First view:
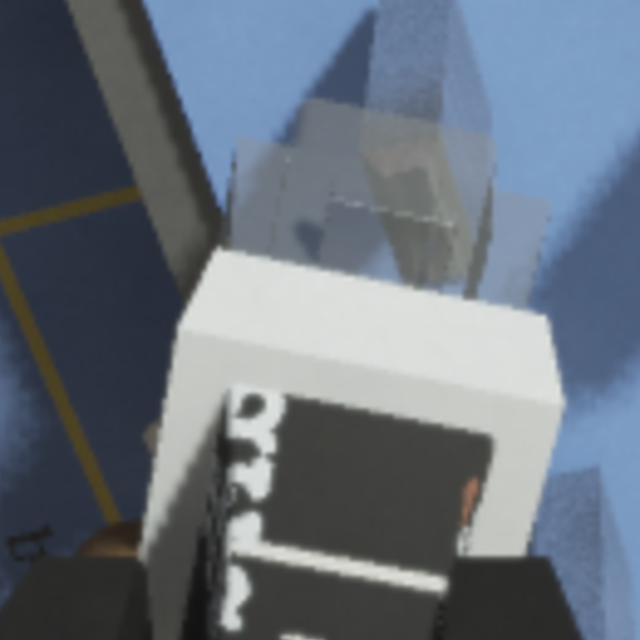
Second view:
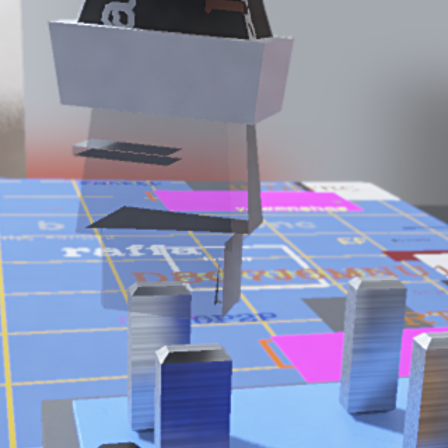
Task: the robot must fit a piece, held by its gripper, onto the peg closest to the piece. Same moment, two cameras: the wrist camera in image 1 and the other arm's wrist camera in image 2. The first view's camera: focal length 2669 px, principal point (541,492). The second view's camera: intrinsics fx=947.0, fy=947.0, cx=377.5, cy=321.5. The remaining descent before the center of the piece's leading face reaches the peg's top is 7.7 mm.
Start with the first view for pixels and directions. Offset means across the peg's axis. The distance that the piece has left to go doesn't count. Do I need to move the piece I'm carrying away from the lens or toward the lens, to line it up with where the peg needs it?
I need to move it away from the lens.

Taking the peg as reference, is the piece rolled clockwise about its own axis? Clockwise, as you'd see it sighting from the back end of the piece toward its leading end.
Yes

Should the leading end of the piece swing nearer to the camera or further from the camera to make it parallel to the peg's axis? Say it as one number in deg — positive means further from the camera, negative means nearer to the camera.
0
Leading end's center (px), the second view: (173,303)

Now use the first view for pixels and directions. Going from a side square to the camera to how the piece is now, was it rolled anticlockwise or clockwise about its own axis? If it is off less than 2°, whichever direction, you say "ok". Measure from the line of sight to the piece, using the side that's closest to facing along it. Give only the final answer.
Clockwise
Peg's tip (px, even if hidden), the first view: (422,225)
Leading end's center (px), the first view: (374,239)
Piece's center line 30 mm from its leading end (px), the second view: (177,93)
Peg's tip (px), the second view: (194,347)

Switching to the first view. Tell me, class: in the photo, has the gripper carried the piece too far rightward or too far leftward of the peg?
It has carried it too far leftward.

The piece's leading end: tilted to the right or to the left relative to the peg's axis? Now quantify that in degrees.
Right, 1°

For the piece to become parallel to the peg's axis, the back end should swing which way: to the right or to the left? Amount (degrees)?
Right, 1°
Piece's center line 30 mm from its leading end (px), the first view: (334,510)
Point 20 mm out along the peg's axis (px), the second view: (196,217)
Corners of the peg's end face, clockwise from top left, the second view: (165,345), (218,343), (222,349), (168,352)
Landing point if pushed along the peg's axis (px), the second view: (172,352)
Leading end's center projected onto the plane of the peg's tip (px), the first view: (380,184)
